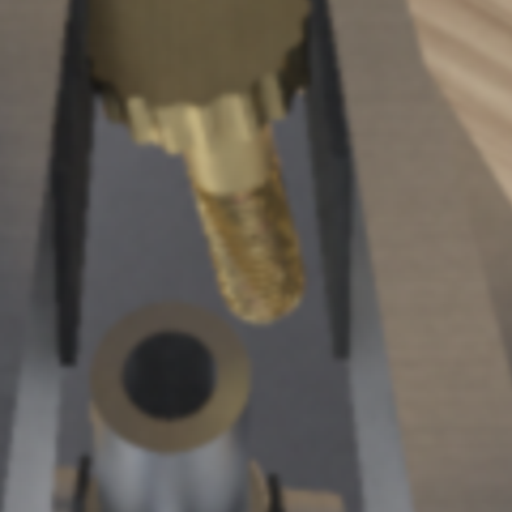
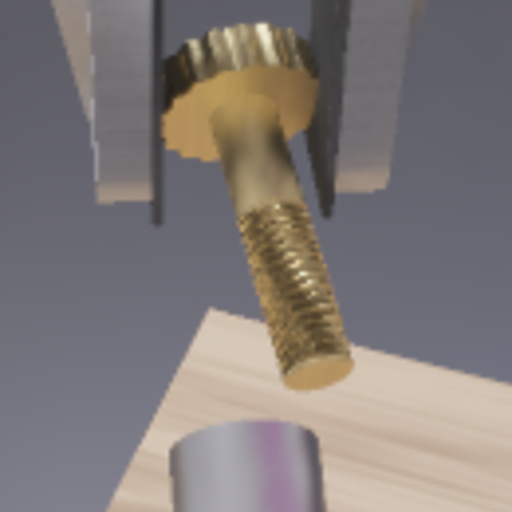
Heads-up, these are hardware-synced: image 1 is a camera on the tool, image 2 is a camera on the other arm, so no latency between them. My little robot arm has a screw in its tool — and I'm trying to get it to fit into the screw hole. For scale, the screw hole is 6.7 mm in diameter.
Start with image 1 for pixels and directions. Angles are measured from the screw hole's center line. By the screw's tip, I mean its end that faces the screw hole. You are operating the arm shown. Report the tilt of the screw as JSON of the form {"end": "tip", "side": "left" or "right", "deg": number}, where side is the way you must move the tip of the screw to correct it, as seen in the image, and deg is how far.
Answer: {"end": "tip", "side": "left", "deg": 9}
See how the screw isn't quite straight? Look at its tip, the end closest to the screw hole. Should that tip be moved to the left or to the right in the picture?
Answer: Left
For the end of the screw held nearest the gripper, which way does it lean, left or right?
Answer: left
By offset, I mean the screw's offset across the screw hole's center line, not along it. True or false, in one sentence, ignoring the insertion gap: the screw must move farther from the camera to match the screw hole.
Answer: False, it must not move farther from the camera.
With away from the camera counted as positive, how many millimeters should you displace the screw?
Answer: -2.5 mm
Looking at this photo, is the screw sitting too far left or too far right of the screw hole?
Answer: It's sitting too far right.
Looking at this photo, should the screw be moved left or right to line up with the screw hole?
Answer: It should be moved left.
